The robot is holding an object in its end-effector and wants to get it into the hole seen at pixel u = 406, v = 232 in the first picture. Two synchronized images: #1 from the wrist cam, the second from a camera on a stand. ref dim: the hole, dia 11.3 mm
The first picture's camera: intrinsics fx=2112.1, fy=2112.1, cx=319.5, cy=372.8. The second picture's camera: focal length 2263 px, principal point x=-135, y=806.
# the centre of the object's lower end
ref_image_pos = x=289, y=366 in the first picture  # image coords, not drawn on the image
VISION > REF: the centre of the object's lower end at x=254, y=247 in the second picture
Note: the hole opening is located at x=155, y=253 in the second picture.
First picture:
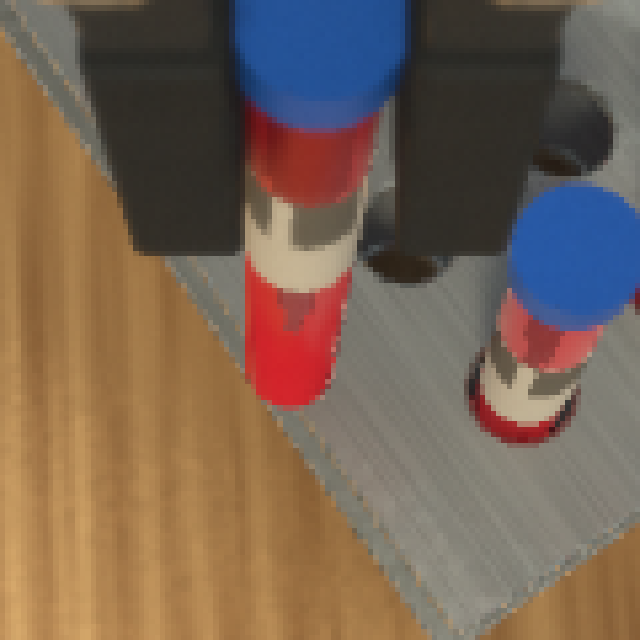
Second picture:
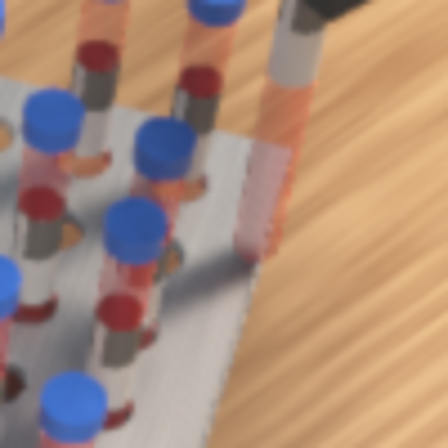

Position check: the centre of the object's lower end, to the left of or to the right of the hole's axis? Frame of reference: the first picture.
left
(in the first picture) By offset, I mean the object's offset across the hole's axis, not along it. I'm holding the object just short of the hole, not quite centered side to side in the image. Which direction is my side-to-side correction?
Rightward.
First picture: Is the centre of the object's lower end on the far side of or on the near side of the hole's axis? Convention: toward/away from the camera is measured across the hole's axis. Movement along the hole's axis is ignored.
near side
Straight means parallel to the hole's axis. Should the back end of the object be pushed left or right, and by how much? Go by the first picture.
Left, 2°
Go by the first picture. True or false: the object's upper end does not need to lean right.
true
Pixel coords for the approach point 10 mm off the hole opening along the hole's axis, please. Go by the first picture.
x=410, y=204
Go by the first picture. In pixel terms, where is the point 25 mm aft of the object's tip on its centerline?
x=295, y=304
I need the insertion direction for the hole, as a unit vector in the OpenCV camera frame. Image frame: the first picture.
[0.00, 0.23, 0.97]
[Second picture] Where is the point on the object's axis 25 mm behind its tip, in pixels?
x=273, y=157
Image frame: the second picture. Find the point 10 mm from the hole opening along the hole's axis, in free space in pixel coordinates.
x=162, y=219
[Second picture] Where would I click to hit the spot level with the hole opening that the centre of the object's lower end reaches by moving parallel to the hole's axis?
x=252, y=257
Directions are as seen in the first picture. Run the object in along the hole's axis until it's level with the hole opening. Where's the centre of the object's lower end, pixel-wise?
x=290, y=372
